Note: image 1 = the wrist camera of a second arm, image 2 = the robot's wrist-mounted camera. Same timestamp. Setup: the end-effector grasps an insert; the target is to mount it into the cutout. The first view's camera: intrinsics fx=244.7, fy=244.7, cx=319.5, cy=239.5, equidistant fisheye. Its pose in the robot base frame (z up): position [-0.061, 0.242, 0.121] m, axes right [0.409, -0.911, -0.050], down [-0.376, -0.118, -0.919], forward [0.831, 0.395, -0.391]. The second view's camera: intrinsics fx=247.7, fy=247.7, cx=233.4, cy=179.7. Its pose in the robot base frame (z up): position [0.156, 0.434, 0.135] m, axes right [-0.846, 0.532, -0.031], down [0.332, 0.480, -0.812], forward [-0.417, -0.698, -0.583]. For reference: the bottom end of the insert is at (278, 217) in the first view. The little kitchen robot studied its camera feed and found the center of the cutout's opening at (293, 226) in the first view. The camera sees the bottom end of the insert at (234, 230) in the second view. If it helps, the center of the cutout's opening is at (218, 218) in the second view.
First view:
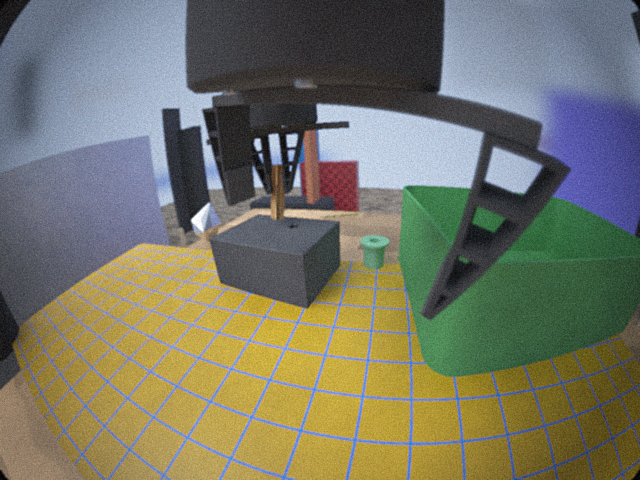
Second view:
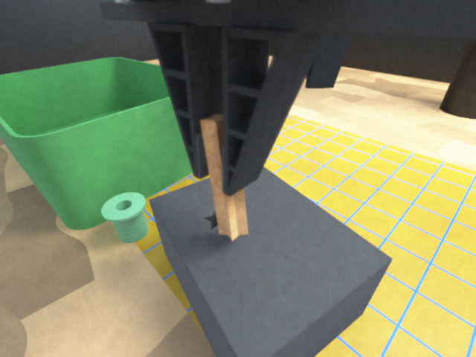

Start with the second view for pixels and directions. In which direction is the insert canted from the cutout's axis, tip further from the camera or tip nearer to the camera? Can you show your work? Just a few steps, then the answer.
Tip at (234, 230)
30 mm back along its center line: (226, 169)
If it were straight, that would be at (231, 174)
The difference has a component of 6.3 px further from the camera
At about 1.48 px/mm, that's 6.3 / 1.48 = 4.3 mm
Its top leans asin(4.3 / 30) = 8° that way, so its tip points nearer to the camera
Answer: nearer

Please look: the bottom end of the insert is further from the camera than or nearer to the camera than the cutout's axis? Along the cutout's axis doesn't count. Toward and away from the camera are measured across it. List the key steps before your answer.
The second view: tip at (234, 230), cutout at (218, 218)
The first view: tip at (278, 217), cutout at (293, 226)
Let g be the gap along the axis, d the offset away from the second view's camera, and s the offset to the right in the second view
s ≈ 7.1 mm
In the second view it looks -6.3 mm out along the axis: 0.72 g + 0.69 d - 0.03 s = -6.3
In the first view it looks 9.0 mm out along the axis: 0.94 g - 0.28 d - 0.17 s = 9.0
Solving: g = 6.3 mm, d = -15.4 mm
Answer: nearer

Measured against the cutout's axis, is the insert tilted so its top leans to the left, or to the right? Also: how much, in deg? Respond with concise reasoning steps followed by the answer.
Tip at (234, 230)
30 mm back along its center line: (226, 169)
If it were straight, that would be at (231, 174)
The difference has a component of 5.0 px to the left
At about 2.66 px/mm, that's 5.0 / 2.66 = 1.9 mm
Its top leans asin(1.9 / 30) = 4° that way, so its tip points to the right
Answer: left, 4°

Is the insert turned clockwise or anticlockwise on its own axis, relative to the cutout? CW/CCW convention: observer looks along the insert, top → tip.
anticlockwise

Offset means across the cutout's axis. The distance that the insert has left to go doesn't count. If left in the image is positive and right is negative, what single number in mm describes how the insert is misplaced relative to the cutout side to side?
-7.1 mm

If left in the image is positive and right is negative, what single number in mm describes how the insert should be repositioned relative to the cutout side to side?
+7.1 mm
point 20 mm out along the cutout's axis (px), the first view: (291, 204)
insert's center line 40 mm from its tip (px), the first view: (279, 175)
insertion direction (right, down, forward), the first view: [0.05, 0.92, 0.39]
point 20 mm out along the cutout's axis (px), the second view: (215, 186)
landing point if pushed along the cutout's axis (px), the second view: (234, 240)
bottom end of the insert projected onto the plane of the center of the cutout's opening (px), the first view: (278, 224)
